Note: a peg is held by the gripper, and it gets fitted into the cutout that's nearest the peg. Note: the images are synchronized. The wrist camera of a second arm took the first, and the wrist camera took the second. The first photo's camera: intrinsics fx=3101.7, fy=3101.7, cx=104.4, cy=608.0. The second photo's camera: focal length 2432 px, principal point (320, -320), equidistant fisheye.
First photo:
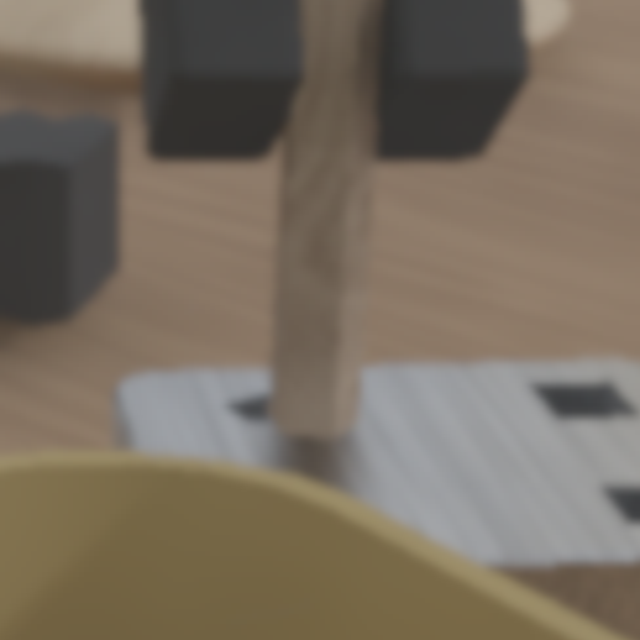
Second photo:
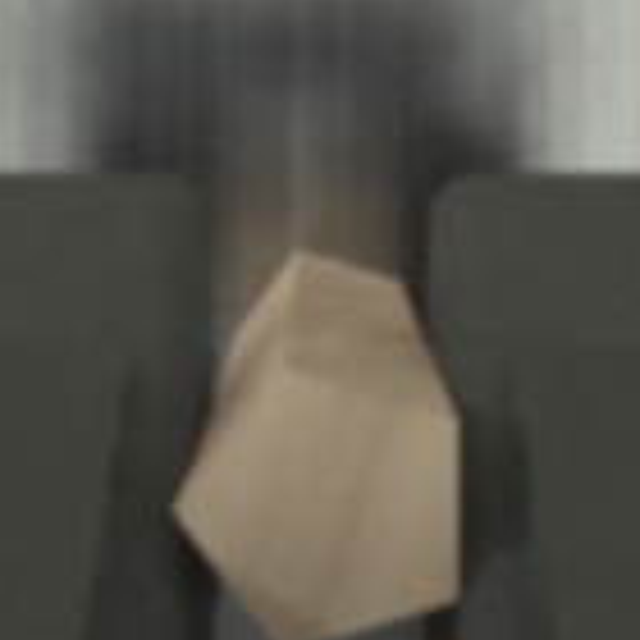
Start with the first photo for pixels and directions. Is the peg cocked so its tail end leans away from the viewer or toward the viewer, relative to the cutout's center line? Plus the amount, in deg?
1 degree toward

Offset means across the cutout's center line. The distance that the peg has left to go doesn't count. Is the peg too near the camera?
Yes

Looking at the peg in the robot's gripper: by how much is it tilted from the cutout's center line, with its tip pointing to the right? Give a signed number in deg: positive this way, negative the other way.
-1

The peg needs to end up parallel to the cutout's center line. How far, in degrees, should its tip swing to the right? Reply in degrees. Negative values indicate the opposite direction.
1

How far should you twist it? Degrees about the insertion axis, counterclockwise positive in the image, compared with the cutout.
+18

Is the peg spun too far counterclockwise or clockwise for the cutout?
Clockwise
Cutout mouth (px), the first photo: (276, 408)
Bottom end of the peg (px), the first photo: (311, 423)
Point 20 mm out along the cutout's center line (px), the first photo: (283, 162)
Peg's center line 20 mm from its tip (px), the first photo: (324, 173)
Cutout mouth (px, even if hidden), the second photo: (373, 444)
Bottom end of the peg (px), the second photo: (326, 335)
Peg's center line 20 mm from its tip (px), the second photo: (327, 395)
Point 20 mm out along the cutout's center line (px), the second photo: (396, 542)
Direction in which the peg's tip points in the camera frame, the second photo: [0.00, 0.17, 0.99]
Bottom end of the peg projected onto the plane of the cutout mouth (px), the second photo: (326, 334)
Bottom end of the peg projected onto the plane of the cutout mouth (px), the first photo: (311, 426)

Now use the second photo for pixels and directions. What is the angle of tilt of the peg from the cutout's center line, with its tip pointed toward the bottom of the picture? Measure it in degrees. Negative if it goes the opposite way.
1
